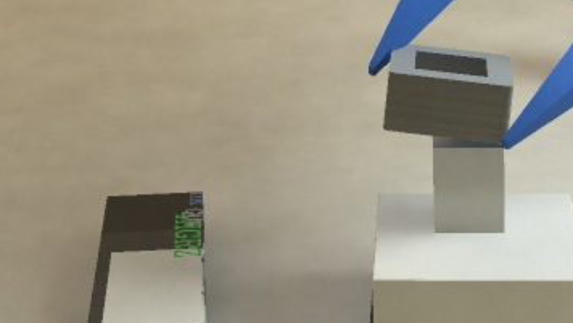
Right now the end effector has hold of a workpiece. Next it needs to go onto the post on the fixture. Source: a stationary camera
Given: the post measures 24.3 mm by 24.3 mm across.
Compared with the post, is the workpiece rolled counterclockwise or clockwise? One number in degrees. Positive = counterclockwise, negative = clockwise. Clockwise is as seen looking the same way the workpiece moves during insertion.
-1
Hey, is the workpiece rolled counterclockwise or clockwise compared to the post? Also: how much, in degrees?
clockwise, 1°
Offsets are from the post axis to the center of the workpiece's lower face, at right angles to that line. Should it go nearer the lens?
No
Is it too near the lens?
Yes
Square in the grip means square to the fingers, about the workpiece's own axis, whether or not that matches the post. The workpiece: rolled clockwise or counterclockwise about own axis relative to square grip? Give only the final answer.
counterclockwise
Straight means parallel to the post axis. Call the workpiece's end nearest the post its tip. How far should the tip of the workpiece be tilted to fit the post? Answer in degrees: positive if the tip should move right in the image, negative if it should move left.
+7°
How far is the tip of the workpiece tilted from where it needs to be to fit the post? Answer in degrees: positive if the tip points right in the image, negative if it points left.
-7°
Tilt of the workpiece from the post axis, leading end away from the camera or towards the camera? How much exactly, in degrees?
towards, 1°
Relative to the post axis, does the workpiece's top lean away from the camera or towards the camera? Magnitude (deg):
away, 1°
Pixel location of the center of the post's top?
(467,136)
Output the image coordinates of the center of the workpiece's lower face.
(444,120)
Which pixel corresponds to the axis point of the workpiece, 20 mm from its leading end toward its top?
(451,64)
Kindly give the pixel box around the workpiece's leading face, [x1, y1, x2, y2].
[382, 96, 507, 145]
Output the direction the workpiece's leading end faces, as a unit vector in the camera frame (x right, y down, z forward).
[-0.09, 0.98, 0.15]
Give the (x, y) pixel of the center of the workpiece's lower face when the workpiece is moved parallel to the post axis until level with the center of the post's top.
(445,139)
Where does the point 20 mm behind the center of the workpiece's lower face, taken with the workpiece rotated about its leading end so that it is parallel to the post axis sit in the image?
(443,64)
